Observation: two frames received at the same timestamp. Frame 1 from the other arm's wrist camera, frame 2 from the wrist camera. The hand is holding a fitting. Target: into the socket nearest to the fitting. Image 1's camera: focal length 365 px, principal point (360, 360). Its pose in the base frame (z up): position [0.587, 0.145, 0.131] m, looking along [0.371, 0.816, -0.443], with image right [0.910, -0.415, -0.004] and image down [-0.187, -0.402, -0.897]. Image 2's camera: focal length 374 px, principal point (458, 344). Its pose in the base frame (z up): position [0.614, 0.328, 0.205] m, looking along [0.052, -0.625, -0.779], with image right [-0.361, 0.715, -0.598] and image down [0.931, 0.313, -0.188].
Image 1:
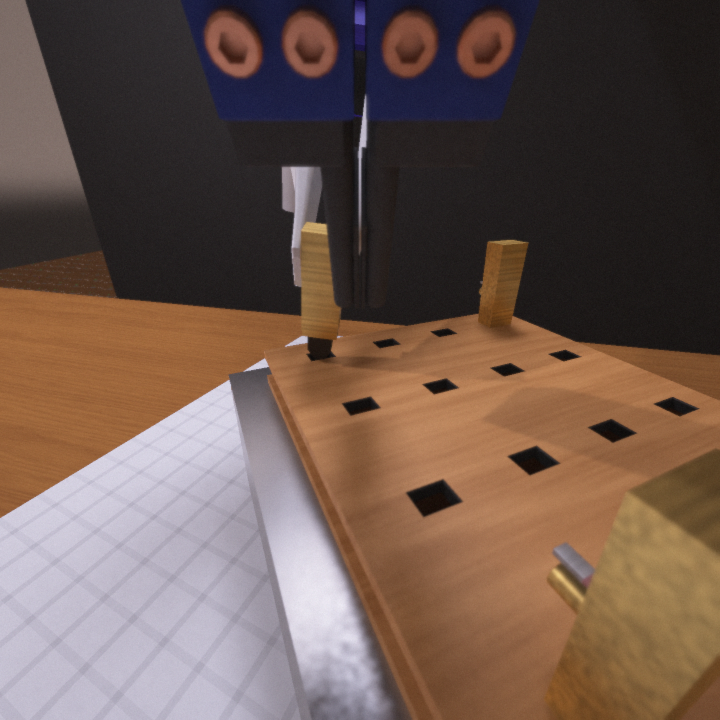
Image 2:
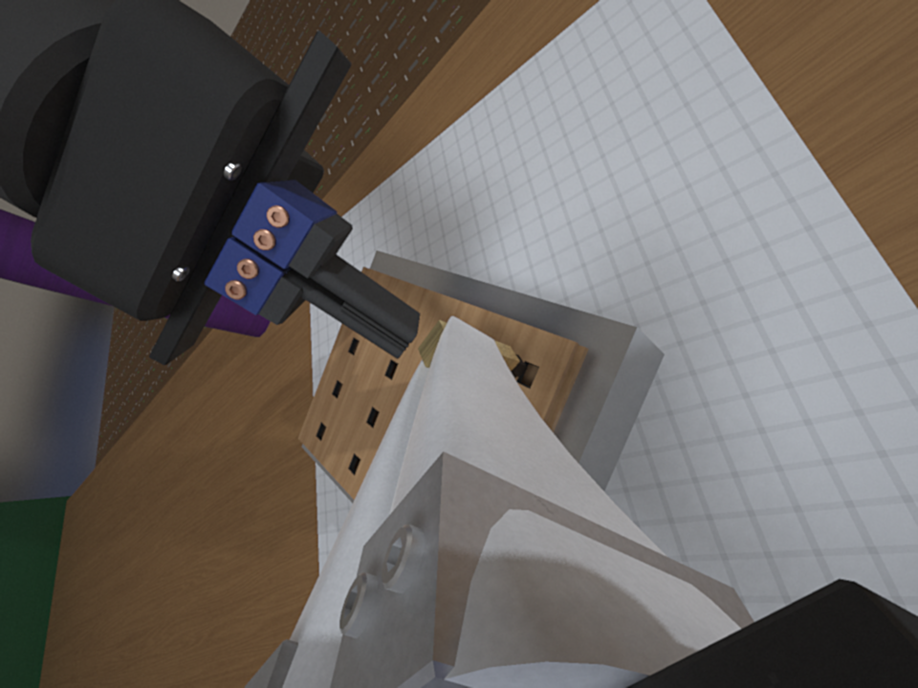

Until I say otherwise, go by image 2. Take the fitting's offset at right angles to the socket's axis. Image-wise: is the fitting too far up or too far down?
Too far up
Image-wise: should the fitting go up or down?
Down
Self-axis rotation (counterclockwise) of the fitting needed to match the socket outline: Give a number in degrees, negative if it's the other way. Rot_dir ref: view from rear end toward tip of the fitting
27
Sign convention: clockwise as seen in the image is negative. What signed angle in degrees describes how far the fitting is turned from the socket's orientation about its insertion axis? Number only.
-27
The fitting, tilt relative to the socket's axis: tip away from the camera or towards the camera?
Towards
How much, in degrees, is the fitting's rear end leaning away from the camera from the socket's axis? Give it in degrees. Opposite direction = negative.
12
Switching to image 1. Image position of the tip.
(319, 357)
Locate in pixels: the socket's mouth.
(320, 355)
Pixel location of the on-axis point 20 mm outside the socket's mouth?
(317, 302)
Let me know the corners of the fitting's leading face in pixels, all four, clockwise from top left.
(315, 354), (324, 355), (323, 359), (314, 358)
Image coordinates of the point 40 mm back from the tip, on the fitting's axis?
(325, 247)
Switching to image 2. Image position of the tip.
(523, 369)
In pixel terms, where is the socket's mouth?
(527, 374)
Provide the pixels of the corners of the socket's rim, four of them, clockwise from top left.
(525, 361), (538, 367), (529, 387), (517, 381)
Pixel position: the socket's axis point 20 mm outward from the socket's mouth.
(501, 367)
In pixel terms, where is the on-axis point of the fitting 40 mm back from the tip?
(444, 347)
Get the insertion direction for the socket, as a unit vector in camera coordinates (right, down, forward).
[0.60, 0.19, 0.78]
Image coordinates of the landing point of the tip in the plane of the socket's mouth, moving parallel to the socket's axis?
(523, 369)
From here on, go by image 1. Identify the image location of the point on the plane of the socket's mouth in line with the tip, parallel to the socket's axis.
(319, 358)
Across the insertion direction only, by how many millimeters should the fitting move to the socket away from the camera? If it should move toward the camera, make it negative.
+2.5 mm
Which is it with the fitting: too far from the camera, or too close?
Too close to the camera, 2.5 mm.
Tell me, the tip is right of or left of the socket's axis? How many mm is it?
Left, 0.5 mm
